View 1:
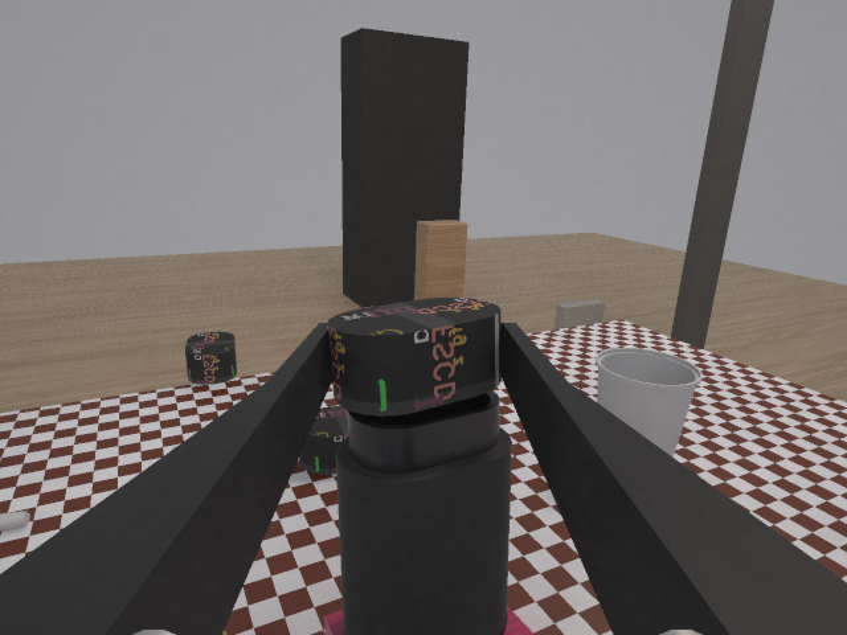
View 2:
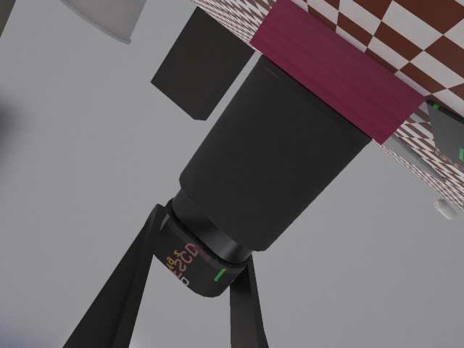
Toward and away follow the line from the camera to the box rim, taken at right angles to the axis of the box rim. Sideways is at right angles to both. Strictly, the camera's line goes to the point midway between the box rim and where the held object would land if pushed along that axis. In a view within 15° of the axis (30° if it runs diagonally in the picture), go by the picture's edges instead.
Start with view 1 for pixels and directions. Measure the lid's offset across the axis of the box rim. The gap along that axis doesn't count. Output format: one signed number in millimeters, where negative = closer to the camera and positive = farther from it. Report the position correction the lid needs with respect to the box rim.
-3.0
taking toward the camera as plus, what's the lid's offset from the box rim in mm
-3.0 mm
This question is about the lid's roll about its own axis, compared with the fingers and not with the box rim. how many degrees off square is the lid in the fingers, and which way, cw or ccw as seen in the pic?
29° ccw
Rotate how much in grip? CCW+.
-29°
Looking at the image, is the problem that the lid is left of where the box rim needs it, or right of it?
It's left of it.
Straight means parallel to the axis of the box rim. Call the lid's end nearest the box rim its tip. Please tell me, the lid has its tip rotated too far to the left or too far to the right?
Too far to the right.
